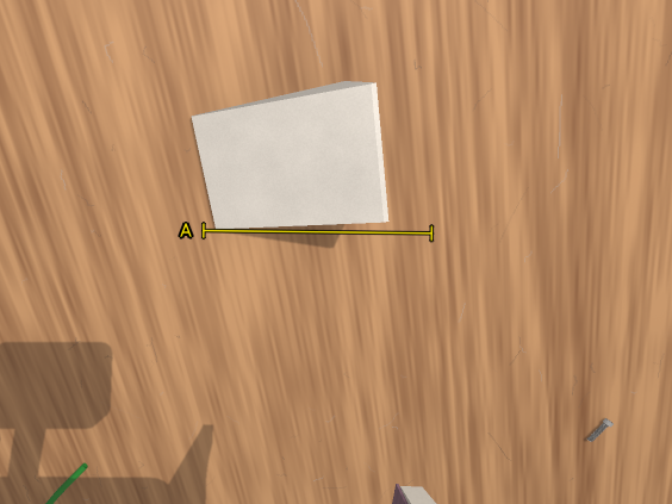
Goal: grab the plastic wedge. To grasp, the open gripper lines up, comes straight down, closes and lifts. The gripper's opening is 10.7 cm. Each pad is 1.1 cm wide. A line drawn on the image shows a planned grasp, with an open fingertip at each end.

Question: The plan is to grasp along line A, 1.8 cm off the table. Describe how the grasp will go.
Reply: It slips out as the fingers close.
